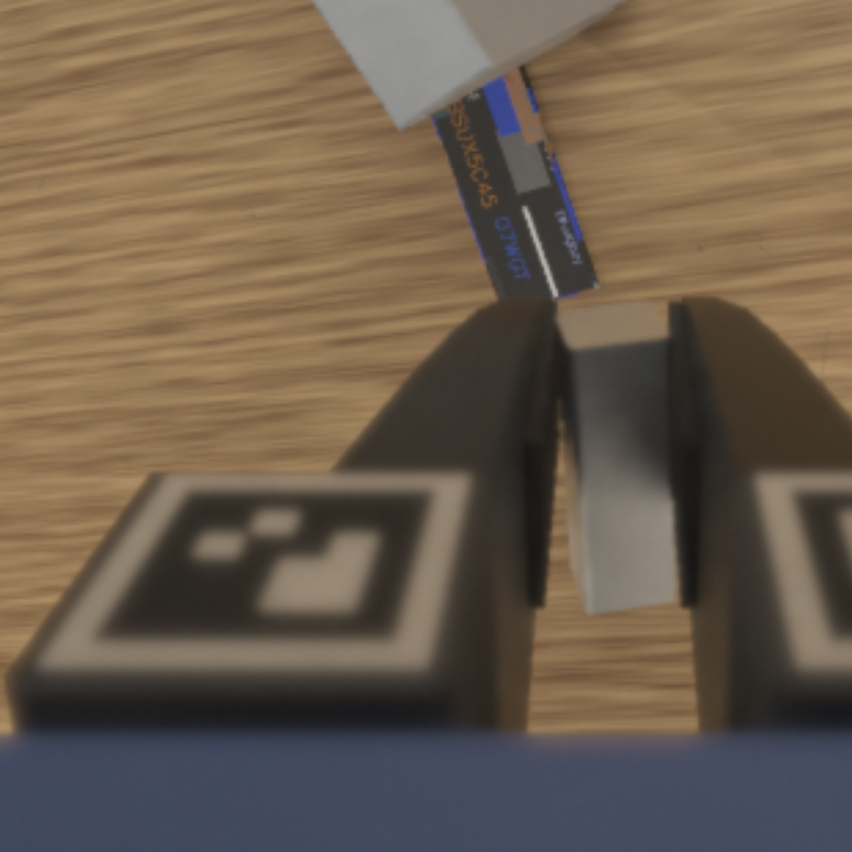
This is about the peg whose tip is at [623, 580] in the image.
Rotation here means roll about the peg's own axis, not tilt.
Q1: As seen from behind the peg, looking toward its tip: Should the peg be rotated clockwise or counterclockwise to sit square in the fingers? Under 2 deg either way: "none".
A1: Clockwise
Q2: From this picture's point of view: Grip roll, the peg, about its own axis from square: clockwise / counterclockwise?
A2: Counterclockwise
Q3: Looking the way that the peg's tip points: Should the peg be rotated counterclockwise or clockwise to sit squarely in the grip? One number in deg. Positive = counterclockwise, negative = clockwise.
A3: -12
